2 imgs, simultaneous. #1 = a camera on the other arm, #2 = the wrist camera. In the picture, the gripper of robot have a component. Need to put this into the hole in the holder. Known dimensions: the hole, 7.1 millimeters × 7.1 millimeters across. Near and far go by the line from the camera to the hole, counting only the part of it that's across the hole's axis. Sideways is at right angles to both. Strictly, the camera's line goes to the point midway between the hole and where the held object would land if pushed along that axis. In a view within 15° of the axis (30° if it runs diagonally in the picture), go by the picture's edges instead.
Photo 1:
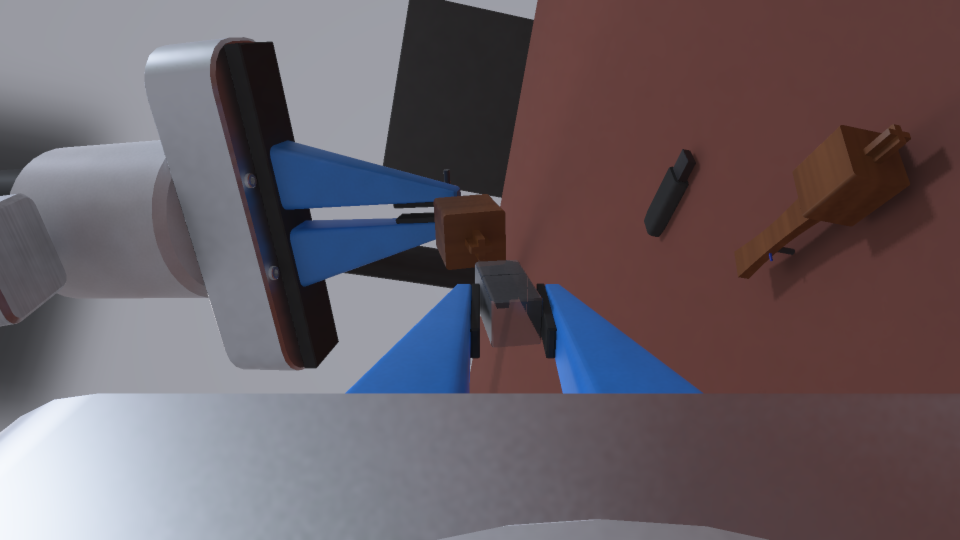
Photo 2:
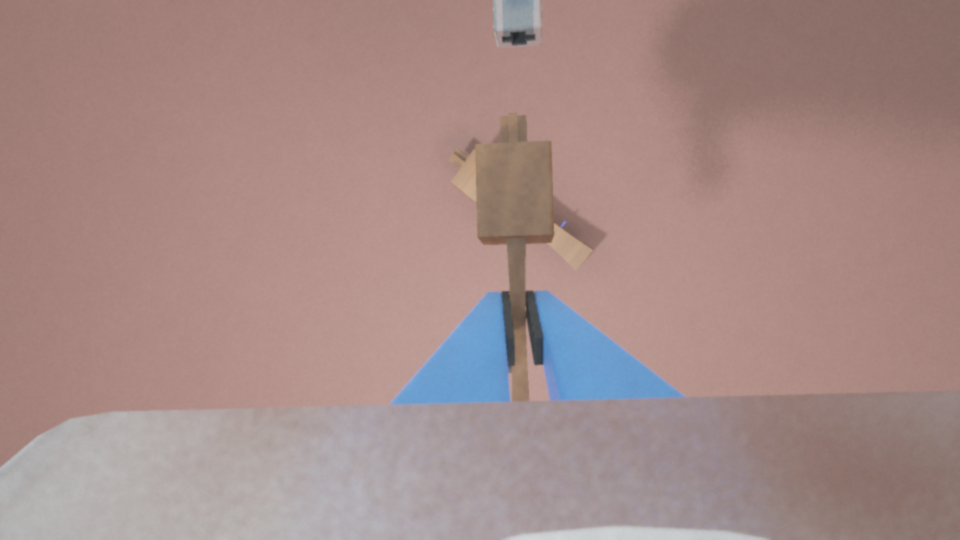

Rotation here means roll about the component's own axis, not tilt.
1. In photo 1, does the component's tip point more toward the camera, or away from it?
Toward
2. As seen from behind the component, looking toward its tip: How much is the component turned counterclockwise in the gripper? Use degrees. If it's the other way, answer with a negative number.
4
